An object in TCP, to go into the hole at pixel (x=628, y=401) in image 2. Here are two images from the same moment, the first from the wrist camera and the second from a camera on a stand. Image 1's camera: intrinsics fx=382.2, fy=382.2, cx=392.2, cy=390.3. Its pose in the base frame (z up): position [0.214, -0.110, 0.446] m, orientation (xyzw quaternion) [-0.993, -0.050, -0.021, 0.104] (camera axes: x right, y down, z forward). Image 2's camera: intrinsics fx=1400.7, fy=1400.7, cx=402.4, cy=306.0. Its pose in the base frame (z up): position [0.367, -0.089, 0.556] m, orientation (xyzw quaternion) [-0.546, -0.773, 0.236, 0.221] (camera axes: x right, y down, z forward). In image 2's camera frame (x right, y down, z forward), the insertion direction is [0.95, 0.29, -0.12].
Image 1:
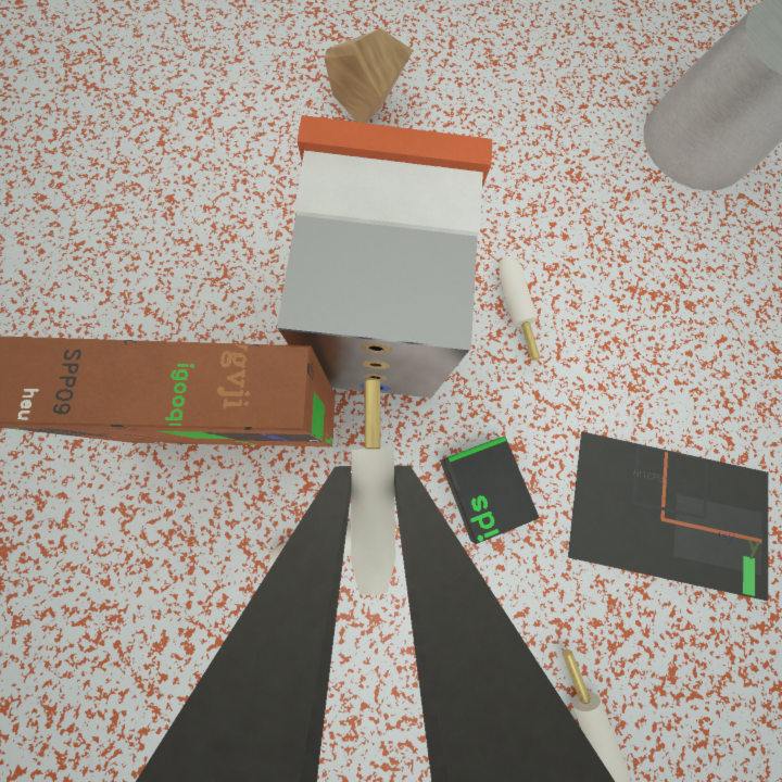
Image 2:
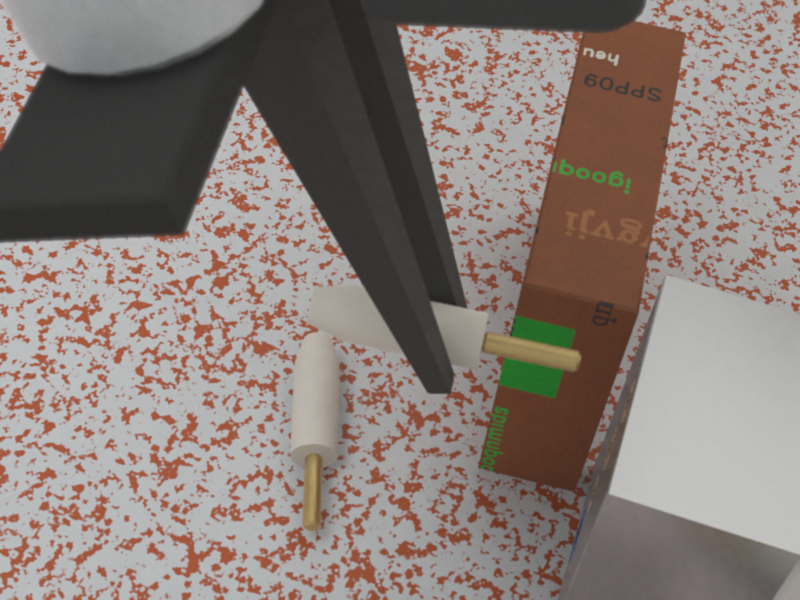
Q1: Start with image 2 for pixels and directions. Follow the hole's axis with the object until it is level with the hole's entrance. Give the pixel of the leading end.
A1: [636, 379]
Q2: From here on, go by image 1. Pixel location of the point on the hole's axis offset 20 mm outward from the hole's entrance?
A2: [368, 418]
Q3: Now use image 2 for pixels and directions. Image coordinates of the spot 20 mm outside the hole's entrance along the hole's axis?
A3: [524, 369]
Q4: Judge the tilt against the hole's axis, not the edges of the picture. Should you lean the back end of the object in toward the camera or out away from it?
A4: away
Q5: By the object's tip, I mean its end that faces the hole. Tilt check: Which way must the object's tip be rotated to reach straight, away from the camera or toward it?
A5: The tip must be rotated 4° toward the camera.
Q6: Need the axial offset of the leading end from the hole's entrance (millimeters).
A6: 10.8
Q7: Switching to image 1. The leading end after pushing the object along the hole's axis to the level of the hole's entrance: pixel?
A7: [376, 340]
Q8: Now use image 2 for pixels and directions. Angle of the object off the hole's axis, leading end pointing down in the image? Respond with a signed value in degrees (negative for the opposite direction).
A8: -5
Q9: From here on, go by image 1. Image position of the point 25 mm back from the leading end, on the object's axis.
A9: [372, 479]
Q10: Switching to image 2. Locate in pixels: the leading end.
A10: [579, 362]
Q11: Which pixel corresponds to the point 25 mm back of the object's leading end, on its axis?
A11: [445, 333]
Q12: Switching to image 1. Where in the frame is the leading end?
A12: [372, 379]
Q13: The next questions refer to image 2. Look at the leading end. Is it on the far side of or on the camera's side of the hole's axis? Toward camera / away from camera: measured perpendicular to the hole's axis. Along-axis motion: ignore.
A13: Camera's side
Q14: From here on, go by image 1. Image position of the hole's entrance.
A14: [376, 348]
